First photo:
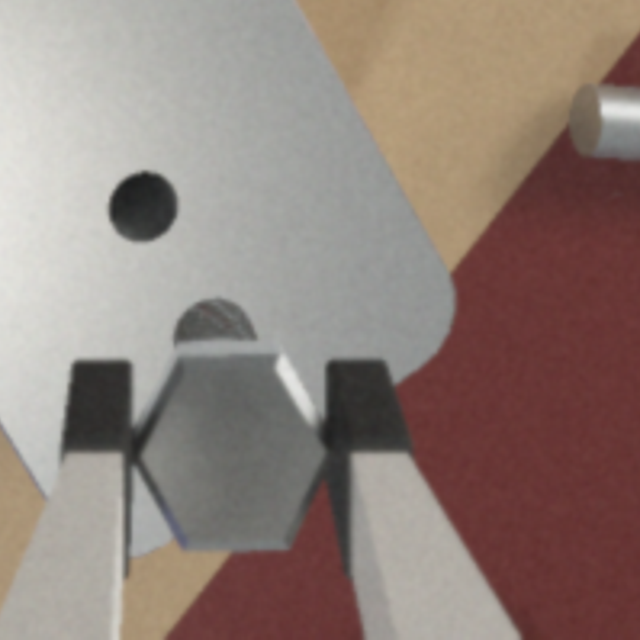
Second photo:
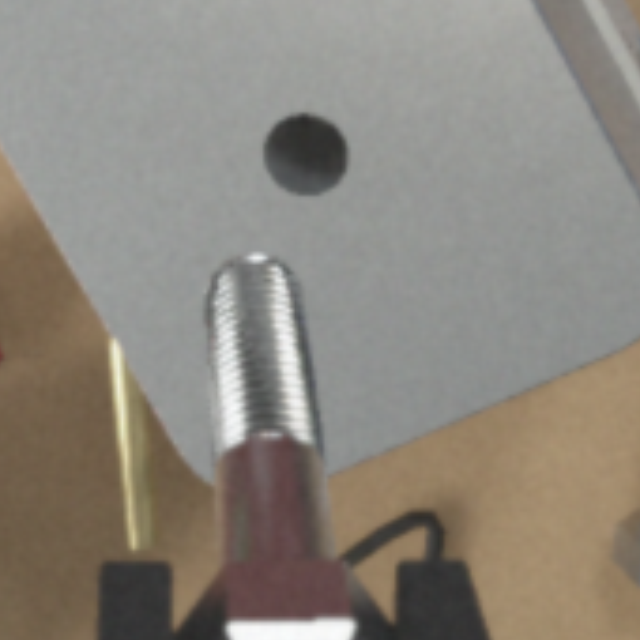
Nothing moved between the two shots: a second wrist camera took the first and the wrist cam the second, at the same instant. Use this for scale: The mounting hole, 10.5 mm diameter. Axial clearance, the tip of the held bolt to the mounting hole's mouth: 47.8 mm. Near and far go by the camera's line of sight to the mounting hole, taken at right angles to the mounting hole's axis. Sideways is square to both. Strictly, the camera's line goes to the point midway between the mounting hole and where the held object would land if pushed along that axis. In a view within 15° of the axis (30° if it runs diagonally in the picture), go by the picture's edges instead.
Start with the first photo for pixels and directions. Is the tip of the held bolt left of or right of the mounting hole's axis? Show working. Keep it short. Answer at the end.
Tip at [214, 341], mounting hole at [143, 207]
Gap along the axis ≈ 47.8 mm
Pushed straight in, it lands at [135, 207]
Its miss has a component of 6.9 px left
Scale that way ≈ 7.01 px/mm
Offset = 6.9 / 7.01 = 1.0 mm
Answer: Left
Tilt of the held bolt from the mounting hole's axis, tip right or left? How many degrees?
Right, 3°
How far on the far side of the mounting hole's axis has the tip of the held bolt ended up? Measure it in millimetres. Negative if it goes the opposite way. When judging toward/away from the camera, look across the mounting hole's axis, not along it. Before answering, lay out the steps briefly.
The first photo: tip at [214, 341], mounting hole at [143, 207]
The second photo: tip at [253, 293], mounting hole at [305, 155]
Let g be the gap along the axis, d the offset away from the first photo's camera, and s the offset to the right in the first photo
s ≈ -1.0 mm
In the first photo it looks 17.1 mm out along the axis: 0.37 g + 0.93 d = 17.1
In the second photo it looks 14.6 mm out along the axis: 0.31 g - 0.57 d + 0.76 s = 14.6
Solving: g = 48.1 mm, d = -0.8 mm
Answer: -0.8
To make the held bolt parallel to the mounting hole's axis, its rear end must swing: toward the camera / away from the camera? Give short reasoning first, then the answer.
If it were straight, the held bolt would be seen about 26° from end-on
It's seen about 9° from end-on
Its rear end leans 26 - 9 = 17° toward the camera, so its tip points away from the camera
Answer: Away
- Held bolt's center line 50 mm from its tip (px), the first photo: [231, 440]
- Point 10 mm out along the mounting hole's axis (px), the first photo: [157, 230]
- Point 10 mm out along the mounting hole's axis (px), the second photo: [294, 179]
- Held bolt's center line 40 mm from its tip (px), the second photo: [278, 572]
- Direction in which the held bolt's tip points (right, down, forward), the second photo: [0.01, -0.48, 0.87]
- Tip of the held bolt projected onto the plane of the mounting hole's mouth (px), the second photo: [315, 156]
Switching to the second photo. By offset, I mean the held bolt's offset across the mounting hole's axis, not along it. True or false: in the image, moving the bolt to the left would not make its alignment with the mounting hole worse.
True
